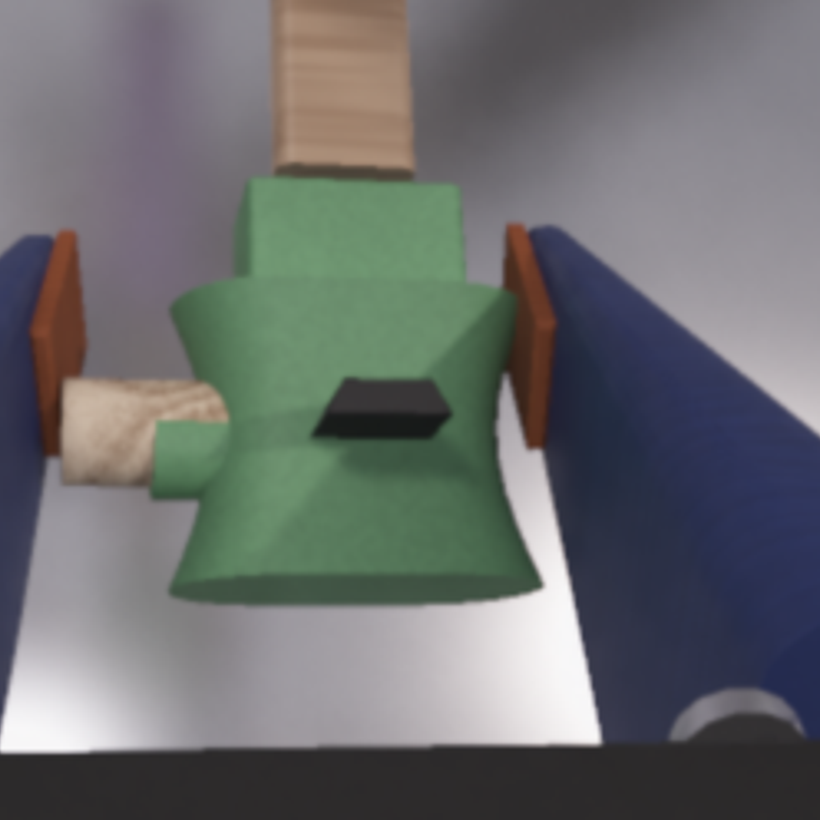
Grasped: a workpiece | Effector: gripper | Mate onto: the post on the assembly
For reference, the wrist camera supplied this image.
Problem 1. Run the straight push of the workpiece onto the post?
Yes. It's lined up and straight, so push it straight on.
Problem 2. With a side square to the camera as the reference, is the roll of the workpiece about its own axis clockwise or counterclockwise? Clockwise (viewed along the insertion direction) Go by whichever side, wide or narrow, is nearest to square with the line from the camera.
clockwise
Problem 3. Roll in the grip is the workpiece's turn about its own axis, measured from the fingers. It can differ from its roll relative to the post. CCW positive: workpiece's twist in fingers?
-8.7°
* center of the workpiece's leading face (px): x=343, y=205
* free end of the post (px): x=342, y=178
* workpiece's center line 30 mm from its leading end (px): x=356, y=561
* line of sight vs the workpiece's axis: 67.1 degrees
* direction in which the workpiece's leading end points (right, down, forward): [-0.02, -0.95, 0.33]
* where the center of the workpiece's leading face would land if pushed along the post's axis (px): x=343, y=177
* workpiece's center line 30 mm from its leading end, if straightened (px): x=354, y=562
